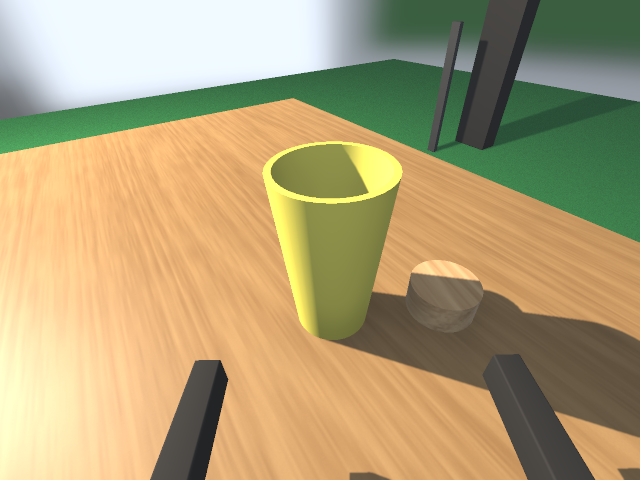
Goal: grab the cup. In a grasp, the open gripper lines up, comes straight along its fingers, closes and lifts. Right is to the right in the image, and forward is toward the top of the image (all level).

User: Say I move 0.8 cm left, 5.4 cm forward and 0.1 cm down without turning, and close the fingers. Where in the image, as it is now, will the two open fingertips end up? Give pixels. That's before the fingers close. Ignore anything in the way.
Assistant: (235, 273) and (429, 269)

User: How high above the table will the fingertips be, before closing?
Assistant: 4.9 cm

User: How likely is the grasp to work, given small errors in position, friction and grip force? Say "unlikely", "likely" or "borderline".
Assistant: borderline

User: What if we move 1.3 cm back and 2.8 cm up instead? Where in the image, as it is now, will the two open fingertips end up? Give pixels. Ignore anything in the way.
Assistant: (194, 361) and (534, 354)
